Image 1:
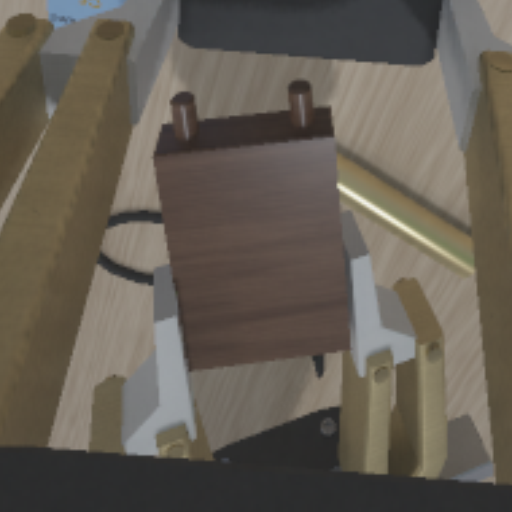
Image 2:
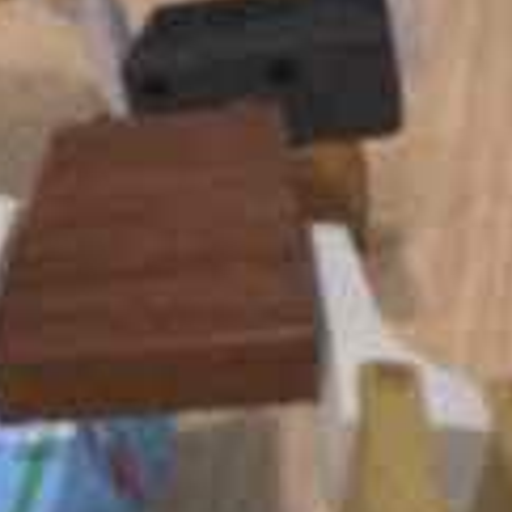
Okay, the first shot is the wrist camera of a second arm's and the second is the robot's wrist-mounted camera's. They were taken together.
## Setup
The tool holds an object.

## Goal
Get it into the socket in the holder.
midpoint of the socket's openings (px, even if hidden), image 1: (273, 41)
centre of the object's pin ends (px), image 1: (241, 90)
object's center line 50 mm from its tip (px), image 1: (261, 266)
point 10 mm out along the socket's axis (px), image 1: (271, 80)
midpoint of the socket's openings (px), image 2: (217, 82)
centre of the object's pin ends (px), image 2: (173, 116)
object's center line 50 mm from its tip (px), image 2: (160, 269)
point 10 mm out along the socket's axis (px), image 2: (209, 104)
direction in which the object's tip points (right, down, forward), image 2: [0.03, -0.41, 0.91]
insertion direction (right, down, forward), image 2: [0.18, -0.45, 0.88]
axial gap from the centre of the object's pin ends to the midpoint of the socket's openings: 13 mm
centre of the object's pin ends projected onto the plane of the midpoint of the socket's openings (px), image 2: (185, 86)
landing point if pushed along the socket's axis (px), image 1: (243, 39)
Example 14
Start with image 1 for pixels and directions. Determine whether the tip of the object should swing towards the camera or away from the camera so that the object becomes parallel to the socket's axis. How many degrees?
towards, 1°
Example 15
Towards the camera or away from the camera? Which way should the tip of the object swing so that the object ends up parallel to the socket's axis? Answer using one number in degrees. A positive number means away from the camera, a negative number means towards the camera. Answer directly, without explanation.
-1
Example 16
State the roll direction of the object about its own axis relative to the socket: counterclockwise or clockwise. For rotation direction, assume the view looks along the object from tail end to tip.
clockwise
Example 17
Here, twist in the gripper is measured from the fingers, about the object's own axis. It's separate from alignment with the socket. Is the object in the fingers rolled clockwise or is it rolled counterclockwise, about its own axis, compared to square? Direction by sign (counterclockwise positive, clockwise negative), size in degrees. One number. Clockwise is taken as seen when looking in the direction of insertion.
12
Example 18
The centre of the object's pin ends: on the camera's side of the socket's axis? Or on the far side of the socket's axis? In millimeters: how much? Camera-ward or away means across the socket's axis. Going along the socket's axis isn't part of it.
far side, 1 mm
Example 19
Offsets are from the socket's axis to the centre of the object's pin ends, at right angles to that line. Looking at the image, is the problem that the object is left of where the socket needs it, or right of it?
It's left of it.
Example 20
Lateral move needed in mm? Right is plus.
7 mm
